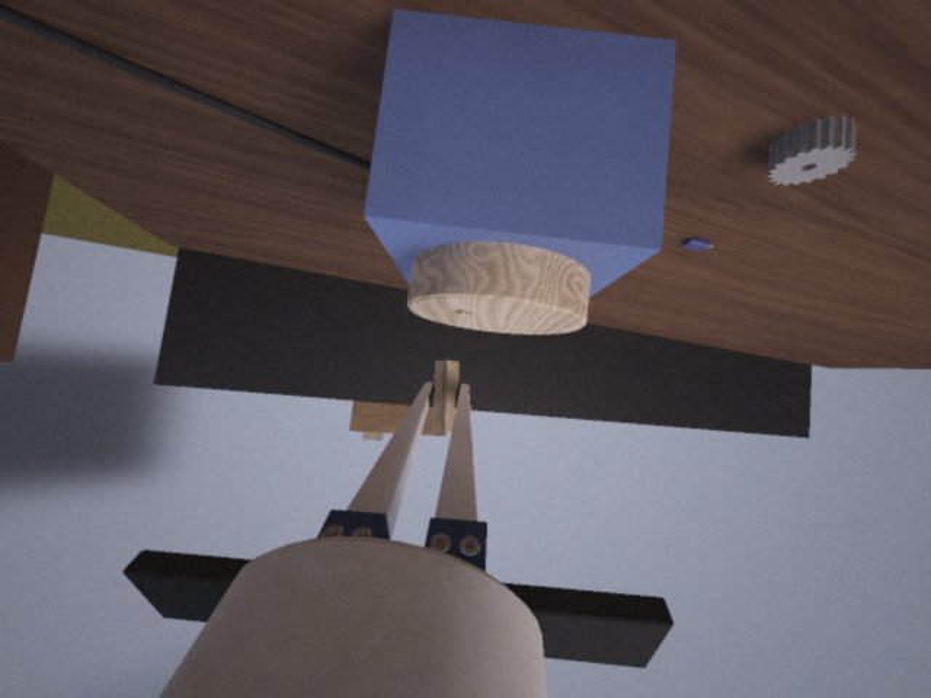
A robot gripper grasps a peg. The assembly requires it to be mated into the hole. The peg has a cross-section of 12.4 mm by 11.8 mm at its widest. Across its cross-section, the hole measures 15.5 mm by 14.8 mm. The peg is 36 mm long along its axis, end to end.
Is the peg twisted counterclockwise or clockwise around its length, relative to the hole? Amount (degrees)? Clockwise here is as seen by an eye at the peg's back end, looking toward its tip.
Can't tell exactly from this view: probably between 19° clockwise and 10° counterclockwise. I'd look again from closer, or from another side.
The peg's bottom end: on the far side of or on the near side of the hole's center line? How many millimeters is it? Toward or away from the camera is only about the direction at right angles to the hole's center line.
Can't tell exactly from this view: probably between 5.0 mm to the near side and 12.0 mm to the far side. I'd look again from closer, or from another side.
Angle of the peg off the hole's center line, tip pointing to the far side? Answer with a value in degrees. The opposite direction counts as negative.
4
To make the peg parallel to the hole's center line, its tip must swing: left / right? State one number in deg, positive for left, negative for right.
-5
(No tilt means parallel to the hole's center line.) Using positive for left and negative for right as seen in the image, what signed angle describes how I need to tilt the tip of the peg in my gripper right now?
-5°
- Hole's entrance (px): (462, 312)
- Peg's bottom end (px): (447, 361)
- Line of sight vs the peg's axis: 83°
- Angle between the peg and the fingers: 52°
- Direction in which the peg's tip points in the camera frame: [0.03, -0.99, 0.15]
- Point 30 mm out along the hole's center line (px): (456, 368)
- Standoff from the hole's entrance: 27.2 mm
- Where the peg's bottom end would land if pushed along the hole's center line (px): (453, 310)
